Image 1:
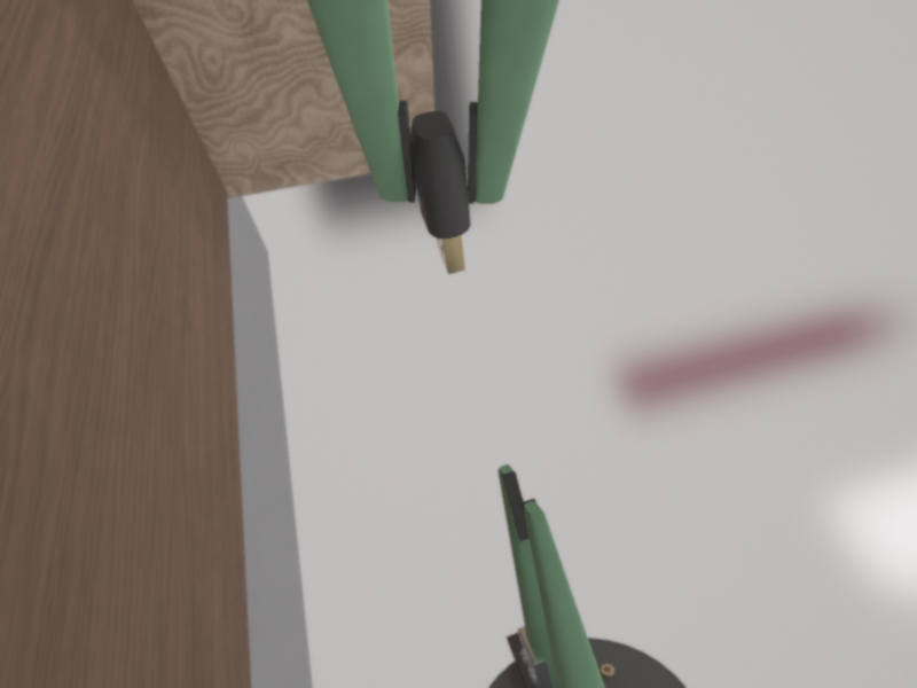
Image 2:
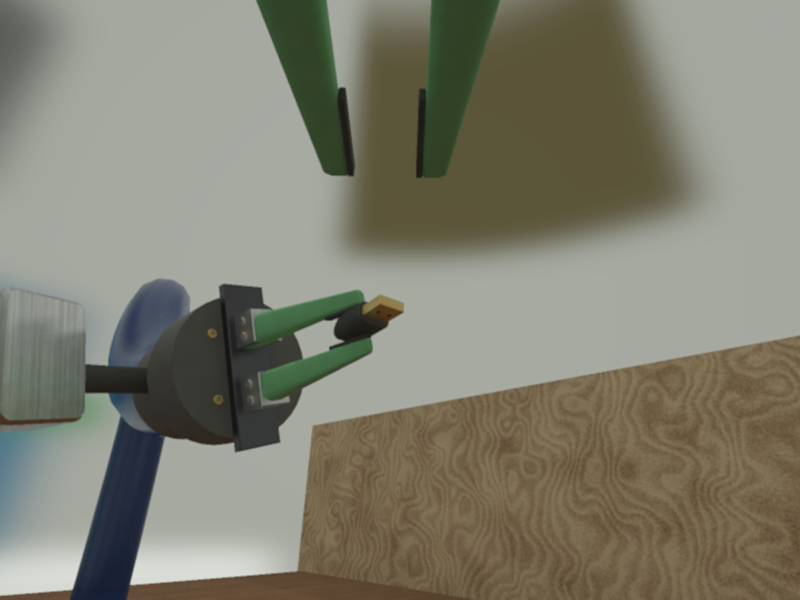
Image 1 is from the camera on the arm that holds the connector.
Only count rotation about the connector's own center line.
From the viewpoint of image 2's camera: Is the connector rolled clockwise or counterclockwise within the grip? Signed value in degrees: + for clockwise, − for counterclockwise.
17.1

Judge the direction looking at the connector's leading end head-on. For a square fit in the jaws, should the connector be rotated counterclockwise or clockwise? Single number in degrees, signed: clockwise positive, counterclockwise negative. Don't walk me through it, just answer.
-17.1

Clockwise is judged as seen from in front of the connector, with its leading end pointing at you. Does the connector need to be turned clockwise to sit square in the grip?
no

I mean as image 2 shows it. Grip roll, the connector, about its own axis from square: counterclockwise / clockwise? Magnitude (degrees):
17.1° clockwise
